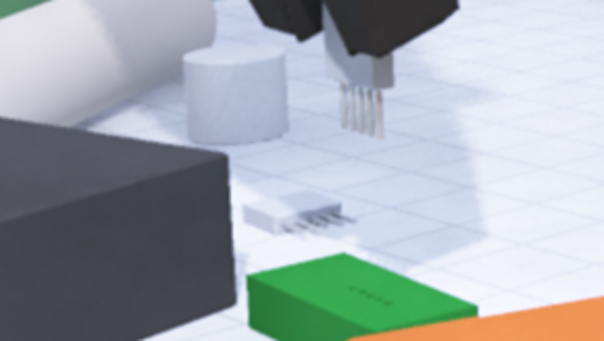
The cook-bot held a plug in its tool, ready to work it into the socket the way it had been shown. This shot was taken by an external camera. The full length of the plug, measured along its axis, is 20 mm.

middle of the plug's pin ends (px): [362, 133]
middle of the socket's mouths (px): [370, 295]
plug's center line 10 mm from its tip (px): [359, 67]
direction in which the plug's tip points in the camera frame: [0.03, 0.99, 0.13]
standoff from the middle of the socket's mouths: 25 mm
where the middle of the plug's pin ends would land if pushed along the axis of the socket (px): [371, 295]

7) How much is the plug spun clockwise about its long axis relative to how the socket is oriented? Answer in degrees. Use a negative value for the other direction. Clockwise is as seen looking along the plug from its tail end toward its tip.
0
